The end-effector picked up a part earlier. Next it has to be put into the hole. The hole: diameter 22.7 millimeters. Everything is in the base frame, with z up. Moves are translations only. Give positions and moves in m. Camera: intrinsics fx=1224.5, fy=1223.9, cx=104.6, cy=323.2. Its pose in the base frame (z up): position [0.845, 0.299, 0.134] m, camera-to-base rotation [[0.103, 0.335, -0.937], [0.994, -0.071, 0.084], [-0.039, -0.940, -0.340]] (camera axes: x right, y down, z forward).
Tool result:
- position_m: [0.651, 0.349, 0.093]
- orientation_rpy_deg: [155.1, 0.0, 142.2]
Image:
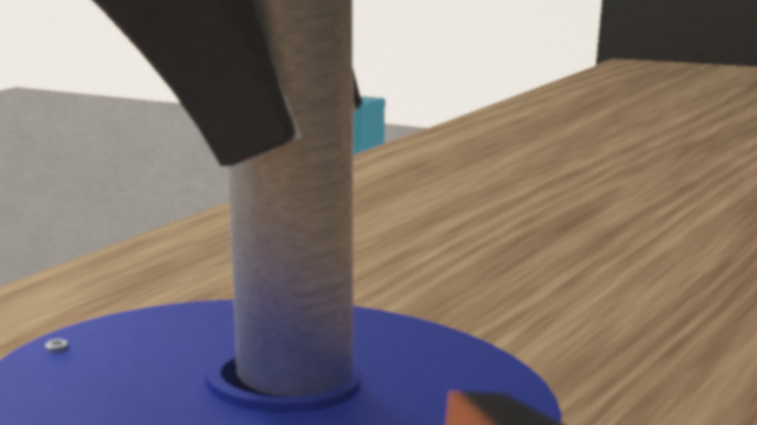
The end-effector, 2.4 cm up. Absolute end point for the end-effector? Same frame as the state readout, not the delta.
[0.651, 0.349, 0.117]
